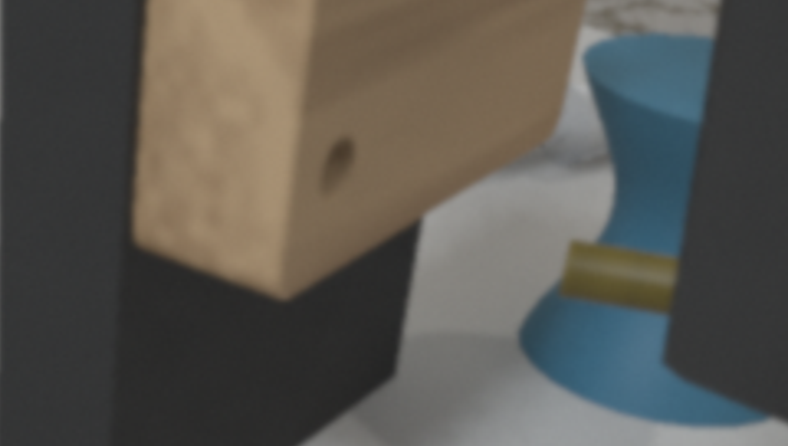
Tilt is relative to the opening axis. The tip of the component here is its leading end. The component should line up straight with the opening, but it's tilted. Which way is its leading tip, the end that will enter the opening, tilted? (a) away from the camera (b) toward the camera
b
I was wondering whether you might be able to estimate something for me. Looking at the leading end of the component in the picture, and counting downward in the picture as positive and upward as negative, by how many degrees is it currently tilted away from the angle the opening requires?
+8°
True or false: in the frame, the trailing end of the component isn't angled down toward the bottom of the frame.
True
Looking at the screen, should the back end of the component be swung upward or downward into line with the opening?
downward
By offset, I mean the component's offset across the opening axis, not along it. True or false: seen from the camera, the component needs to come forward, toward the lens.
True
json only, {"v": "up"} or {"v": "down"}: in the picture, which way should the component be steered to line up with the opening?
{"v": "up"}
